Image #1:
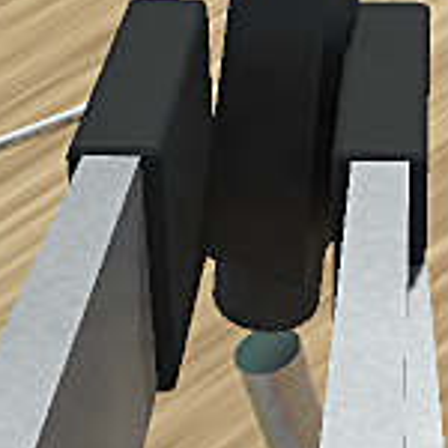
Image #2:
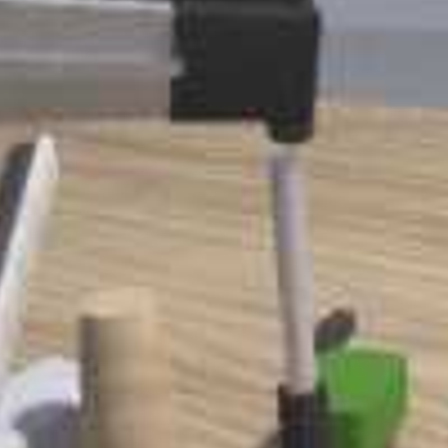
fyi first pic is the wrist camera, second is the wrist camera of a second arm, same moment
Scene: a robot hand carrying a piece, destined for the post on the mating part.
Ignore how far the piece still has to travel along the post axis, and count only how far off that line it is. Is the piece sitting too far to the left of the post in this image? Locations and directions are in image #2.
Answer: No
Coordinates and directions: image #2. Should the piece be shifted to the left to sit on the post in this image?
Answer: Yes
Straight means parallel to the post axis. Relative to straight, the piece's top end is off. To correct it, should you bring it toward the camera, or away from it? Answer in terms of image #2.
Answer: away
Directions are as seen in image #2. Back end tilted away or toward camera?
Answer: toward
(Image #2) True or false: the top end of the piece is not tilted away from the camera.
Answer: True
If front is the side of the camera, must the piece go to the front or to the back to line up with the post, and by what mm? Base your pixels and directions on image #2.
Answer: To the back, 0.9 mm.
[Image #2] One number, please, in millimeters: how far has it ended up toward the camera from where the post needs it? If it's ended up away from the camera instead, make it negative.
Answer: +0.9 mm
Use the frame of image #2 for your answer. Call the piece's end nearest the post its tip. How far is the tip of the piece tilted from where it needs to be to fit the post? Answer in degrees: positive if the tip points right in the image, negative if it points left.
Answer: -2°
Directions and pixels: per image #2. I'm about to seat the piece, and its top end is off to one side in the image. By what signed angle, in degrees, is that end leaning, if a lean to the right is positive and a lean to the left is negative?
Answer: 2°
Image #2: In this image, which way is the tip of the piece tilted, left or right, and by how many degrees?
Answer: Left, 2 degrees
